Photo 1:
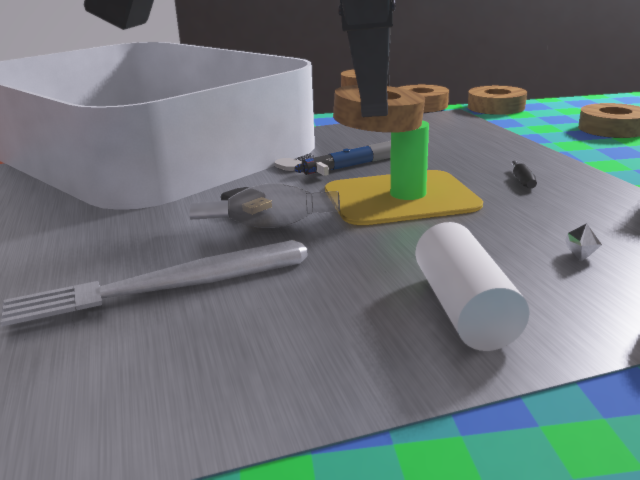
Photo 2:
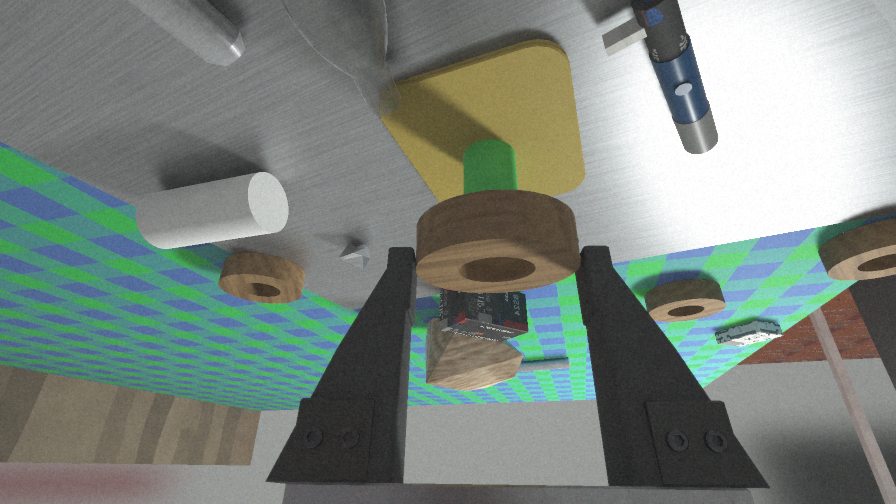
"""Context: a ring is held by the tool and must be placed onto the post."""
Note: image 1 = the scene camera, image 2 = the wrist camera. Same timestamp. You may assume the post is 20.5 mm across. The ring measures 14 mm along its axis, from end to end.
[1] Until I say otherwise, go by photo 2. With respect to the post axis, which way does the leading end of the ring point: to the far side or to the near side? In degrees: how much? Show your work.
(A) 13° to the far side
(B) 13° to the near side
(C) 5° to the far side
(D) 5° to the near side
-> If it were straight, the ring would be seen about 60° from end-on
It's seen about 65° from end-on
Its back end leans 65 - 60 = 5° to the far side, so its leading end points to the near side
Final answer: D

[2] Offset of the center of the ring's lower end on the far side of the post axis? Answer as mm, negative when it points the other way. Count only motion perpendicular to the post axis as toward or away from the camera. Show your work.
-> Photo 2: leading end at (494, 228), post at (493, 247)
Photo 1: leading end at (377, 120), post at (409, 124)
Let g be the gap along the axis, d the offset away from photo 2's camera, and s the offset to the right in photo 2
s ≈ 0.6 mm
In photo 2 it looks -6.0 mm out along the axis: 0.89 g + 0.46 d = -6.0
In photo 1 it looks -17.8 mm across the axis (right is positive): 0.99 d - 0.11 s = -17.8
Solving: g = 2.5 mm, d = -17.9 mm
Final answer: -17.9
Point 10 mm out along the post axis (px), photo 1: (410, 105)
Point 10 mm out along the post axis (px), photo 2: (494, 273)
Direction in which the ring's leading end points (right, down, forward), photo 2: [-0.01, -0.93, 0.37]
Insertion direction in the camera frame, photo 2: [0.00, -0.89, 0.46]
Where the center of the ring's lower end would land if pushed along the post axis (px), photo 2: (494, 221)
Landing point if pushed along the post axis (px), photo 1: (377, 124)
